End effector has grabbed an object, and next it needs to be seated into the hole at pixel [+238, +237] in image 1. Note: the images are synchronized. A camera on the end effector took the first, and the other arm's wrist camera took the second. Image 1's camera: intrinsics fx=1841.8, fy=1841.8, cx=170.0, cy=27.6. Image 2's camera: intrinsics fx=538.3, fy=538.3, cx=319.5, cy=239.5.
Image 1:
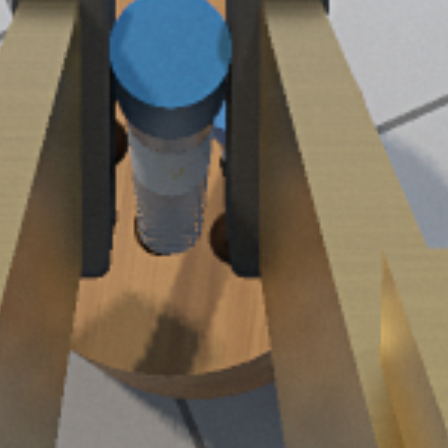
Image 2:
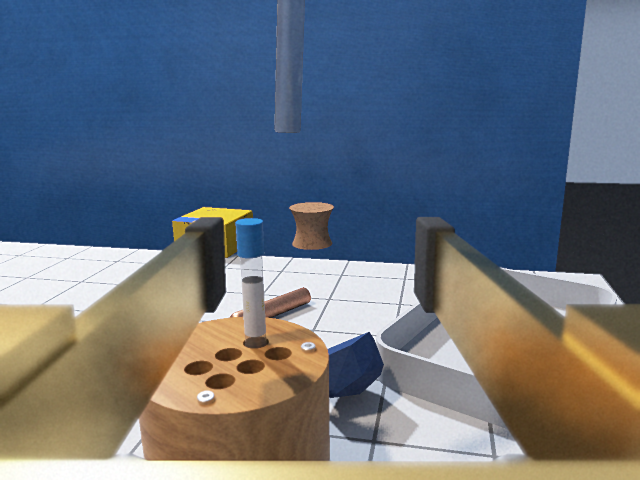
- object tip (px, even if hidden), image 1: [170, 223]
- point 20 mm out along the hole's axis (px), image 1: [231, 219]
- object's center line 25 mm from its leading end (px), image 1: [170, 190]
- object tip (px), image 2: [287, 132]
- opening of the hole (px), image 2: [278, 353]
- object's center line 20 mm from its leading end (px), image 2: [289, 70]
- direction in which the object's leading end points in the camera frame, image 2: [-0.04, 0.98, 0.22]
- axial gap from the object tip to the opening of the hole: 88.1 mm
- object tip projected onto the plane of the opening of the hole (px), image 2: [295, 366]
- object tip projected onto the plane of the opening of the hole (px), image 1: [216, 303]
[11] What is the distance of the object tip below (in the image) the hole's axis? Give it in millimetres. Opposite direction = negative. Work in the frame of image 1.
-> 12.0
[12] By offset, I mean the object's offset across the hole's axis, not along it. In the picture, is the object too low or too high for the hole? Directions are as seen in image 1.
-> It's too low in the picture.
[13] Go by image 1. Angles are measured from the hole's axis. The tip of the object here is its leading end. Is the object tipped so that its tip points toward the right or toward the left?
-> Its tip points toward the left.
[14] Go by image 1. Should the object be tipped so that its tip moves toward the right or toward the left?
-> Its tip should move toward the right.
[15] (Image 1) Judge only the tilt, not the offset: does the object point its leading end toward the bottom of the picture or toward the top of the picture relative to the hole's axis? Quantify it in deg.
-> 0°
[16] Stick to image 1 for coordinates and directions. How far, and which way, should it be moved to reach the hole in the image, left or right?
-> 4.2 mm right
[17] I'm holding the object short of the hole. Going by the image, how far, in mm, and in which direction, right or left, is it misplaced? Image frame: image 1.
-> 4.2 mm, left
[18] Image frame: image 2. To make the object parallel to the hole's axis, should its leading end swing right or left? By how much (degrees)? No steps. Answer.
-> right, 4°
